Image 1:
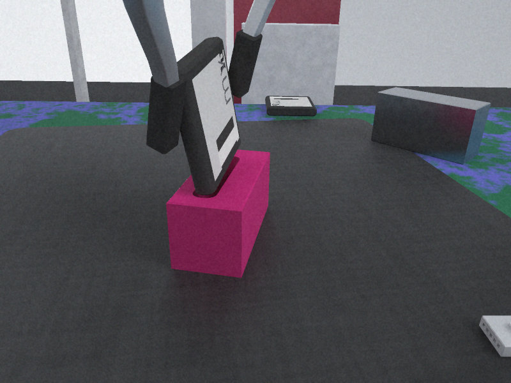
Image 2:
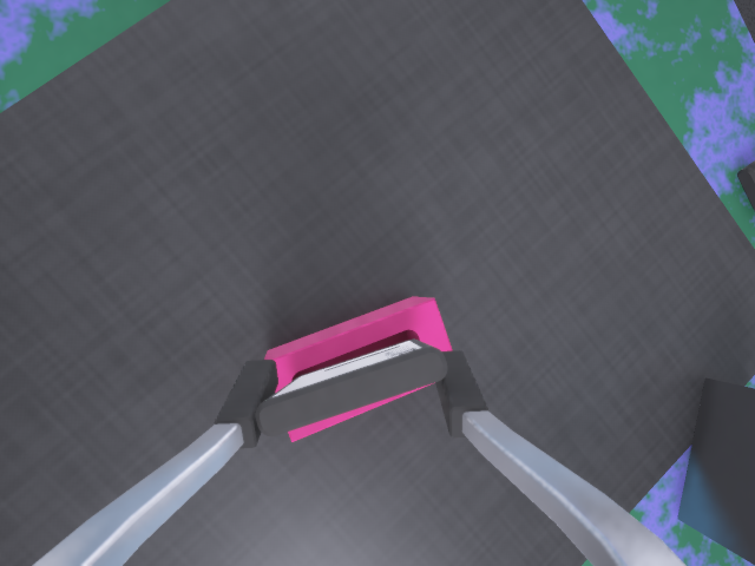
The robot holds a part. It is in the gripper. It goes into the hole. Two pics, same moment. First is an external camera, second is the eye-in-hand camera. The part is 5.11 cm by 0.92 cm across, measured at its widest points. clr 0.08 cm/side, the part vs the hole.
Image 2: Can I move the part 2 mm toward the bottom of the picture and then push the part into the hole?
Not yet. That move goes the wrong way. Tilt the part's rear end 11° to the right and 4° toward the bottom of the picture, pivoting on its leading end. Move the part 2 mm toward the top of the picture. Then guide it straight in.
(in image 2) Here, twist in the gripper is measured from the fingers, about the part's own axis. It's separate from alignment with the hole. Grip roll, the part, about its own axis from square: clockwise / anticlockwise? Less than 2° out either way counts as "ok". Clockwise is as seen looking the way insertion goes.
Anticlockwise
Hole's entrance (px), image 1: (218, 174)
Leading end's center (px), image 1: (220, 167)
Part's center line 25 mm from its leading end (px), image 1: (210, 118)
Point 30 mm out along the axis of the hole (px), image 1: (217, 113)
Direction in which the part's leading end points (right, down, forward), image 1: [0.14, 0.84, 0.52]
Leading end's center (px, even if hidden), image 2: (359, 369)
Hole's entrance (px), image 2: (358, 363)
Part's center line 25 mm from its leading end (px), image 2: (356, 377)
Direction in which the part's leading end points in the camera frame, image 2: [0.00, 0.09, 1.00]
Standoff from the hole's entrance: 4 mm
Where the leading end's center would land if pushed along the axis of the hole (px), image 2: (357, 367)
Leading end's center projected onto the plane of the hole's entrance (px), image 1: (220, 175)
